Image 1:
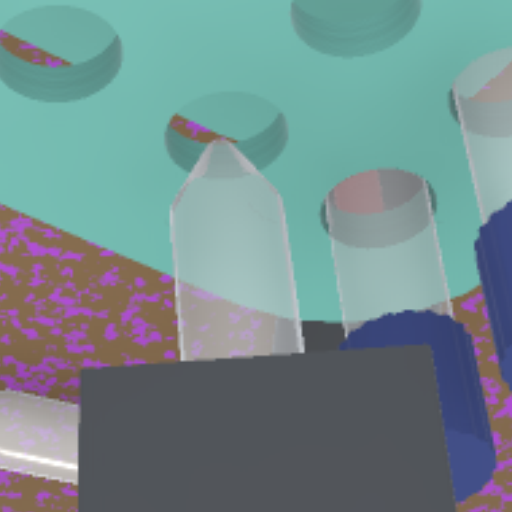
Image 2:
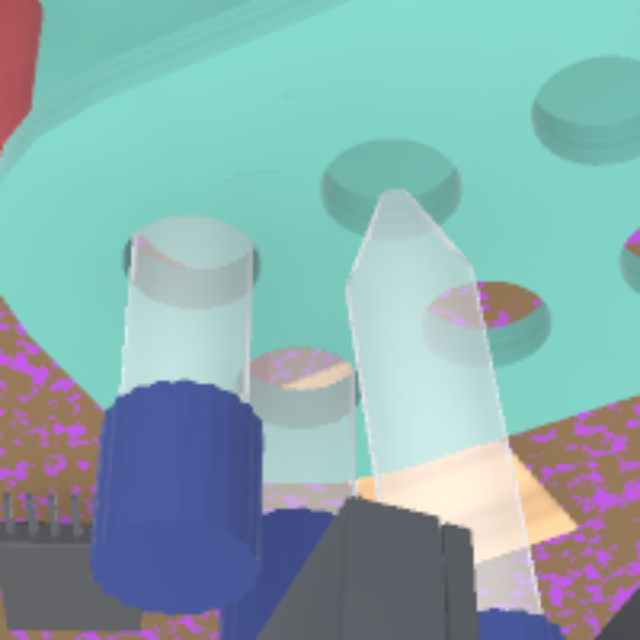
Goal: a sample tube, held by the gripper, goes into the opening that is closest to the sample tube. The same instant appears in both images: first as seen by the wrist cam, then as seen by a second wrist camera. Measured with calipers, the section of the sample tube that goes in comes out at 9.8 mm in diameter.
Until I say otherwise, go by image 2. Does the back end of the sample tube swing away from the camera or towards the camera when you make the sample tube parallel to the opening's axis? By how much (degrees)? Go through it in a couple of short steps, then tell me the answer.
If it were straight, the sample tube would be seen about 45° from end-on
It's seen about 48° from end-on
Its back end leans 48 - 45 = 3° away from the camera, so its tip points towards the camera
Answer: 3° towards
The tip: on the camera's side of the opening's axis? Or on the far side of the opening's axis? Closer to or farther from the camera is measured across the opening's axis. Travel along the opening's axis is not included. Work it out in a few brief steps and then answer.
Image 2: tip at (395, 199), opening at (391, 190)
Image 1: tip at (220, 149), opening at (226, 136)
Let g be the gap along the axis, d the offset away from image 2's camera, and s the offset to the right in image 2
s ≈ 0.3 mm
In image 2 it looks 0.7 mm out along the axis: 0.71 g + 0.71 d = 0.7
In image 1 it looks 1.1 mm out along the axis: 0.71 g - 0.27 d - 0.65 s = 1.1
Solving: g = 1.6 mm, d = -0.6 mm
Answer: Camera's side
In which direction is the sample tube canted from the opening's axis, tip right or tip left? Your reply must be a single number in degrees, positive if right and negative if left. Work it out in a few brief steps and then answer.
Tip at (395, 199)
20 mm back along its center line: (431, 404)
If it were straight, that would be at (400, 397)
The difference has a component of 31.0 px right
At about 13.87 px/mm, that's 31.0 / 13.87 = 2.2 mm
Its back end leans asin(2.2 / 20) = 6° that way, so its tip points left
Answer: -6
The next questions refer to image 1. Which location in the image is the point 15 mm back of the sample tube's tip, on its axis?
(232, 262)
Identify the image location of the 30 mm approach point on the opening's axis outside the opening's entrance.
(256, 404)
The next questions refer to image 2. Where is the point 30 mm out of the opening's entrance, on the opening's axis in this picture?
(398, 497)
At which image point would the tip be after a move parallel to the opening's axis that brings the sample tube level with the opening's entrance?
(394, 184)
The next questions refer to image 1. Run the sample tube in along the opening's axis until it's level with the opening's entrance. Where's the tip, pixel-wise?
(218, 137)
